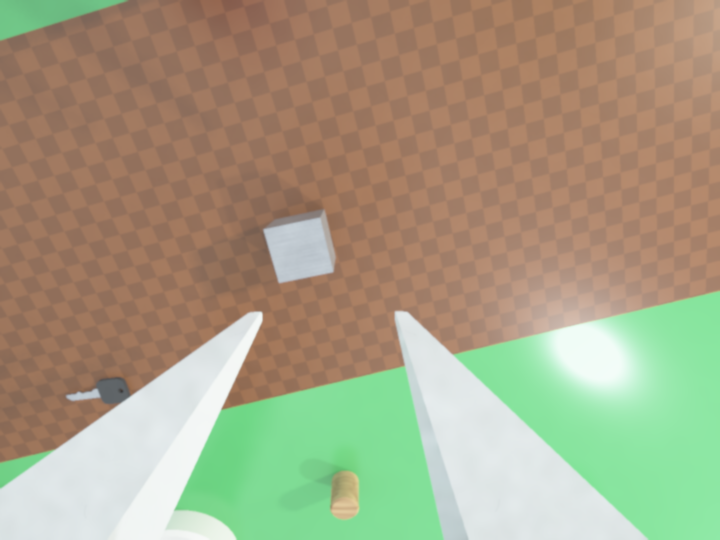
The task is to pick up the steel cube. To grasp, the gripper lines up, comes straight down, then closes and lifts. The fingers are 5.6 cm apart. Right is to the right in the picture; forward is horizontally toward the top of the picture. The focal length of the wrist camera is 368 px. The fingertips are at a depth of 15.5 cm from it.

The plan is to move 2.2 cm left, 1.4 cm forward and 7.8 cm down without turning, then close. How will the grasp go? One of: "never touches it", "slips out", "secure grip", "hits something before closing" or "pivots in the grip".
secure grip
